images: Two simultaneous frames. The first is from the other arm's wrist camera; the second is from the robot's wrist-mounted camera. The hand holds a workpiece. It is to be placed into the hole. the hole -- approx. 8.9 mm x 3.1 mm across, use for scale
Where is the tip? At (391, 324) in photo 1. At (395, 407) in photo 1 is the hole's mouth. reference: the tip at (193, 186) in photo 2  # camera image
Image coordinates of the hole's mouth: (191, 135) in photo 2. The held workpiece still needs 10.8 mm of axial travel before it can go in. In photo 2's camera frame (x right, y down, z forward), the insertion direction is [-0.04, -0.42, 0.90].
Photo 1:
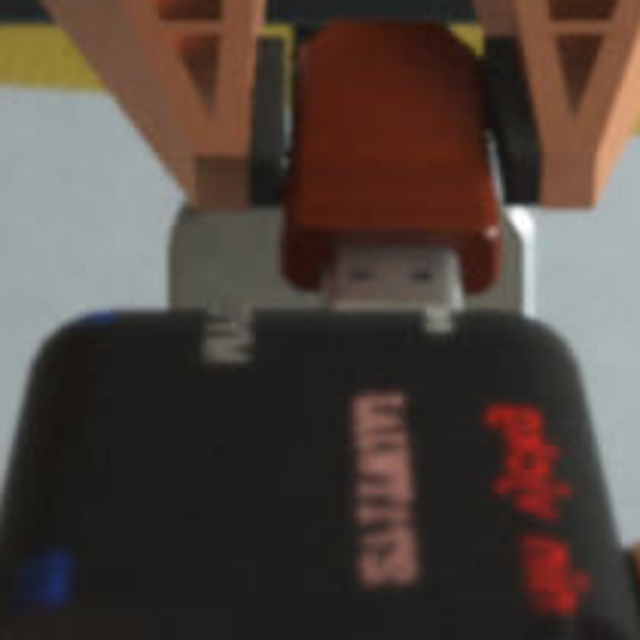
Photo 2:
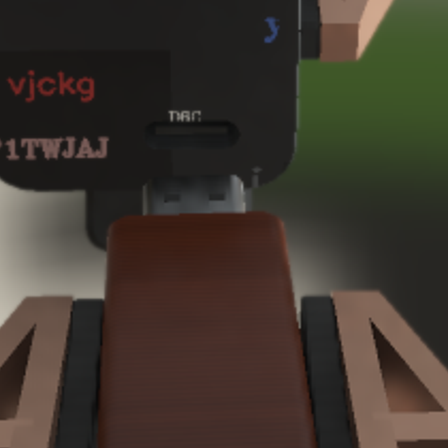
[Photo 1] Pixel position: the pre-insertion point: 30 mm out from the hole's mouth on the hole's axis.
(376, 143)
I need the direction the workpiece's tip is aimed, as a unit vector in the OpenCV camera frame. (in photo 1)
[-0.03, 0.41, -0.91]
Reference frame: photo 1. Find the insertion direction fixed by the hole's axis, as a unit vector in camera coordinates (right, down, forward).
[0.00, 0.41, -0.91]
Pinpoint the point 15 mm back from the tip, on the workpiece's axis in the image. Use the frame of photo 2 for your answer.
(199, 305)
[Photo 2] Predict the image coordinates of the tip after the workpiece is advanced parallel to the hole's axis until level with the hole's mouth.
(194, 117)
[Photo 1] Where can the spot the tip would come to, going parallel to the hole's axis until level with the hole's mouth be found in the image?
(399, 437)
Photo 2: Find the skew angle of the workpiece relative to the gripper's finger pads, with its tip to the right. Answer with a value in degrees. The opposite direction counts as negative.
-2
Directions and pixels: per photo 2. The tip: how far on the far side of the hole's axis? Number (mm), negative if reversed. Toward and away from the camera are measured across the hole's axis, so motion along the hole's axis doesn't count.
-1.9
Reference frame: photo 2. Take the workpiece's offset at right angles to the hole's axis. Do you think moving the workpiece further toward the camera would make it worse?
Yes
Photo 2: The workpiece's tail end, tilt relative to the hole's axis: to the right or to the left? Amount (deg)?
2° right
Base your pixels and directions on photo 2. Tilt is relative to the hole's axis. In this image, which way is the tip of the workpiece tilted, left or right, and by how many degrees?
Left, 2 degrees
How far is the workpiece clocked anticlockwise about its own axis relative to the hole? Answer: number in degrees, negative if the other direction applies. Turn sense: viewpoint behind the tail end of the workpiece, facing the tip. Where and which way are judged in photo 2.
0
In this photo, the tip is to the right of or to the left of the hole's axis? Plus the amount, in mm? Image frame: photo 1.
0.1 mm right
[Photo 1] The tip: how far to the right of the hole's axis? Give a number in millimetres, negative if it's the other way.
0.1
